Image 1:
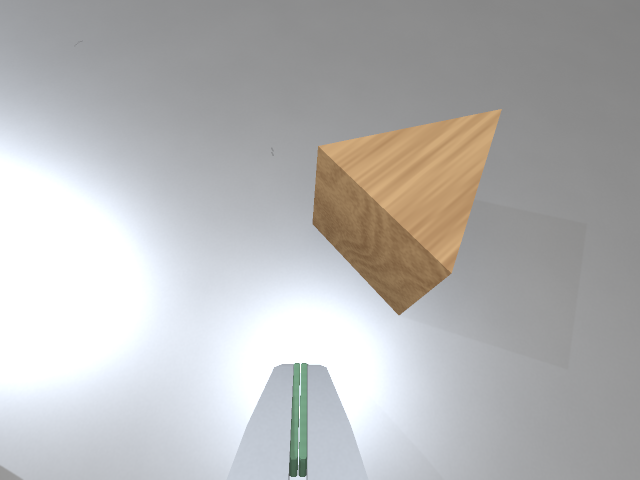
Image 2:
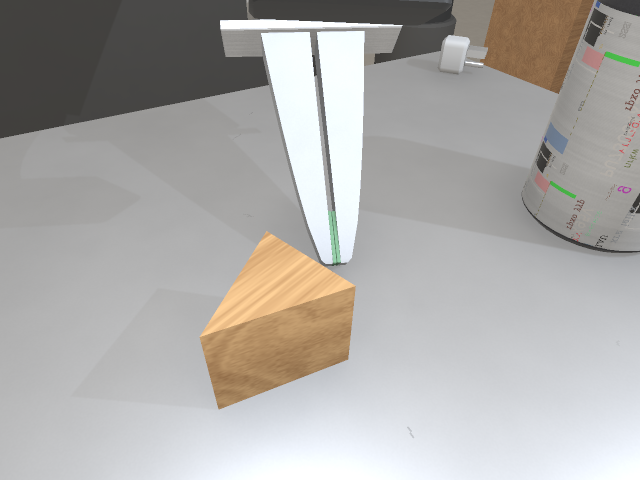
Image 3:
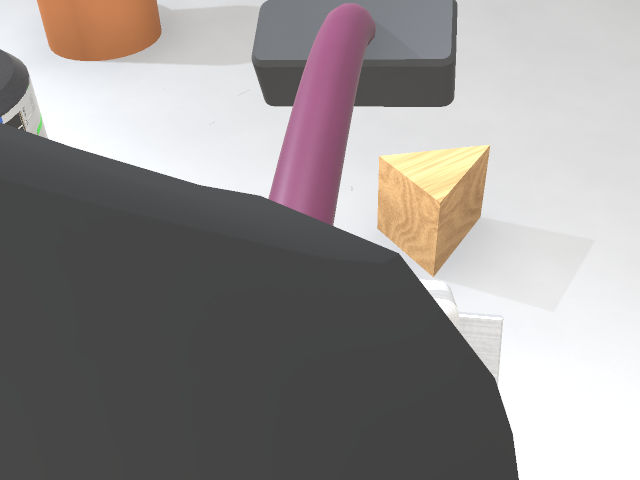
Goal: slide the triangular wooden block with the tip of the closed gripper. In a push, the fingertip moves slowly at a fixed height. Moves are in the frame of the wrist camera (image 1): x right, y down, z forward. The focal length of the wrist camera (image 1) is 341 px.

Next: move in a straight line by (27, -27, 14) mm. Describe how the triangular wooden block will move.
It slides, and turns counterclockwise by about 20° (seen from above).
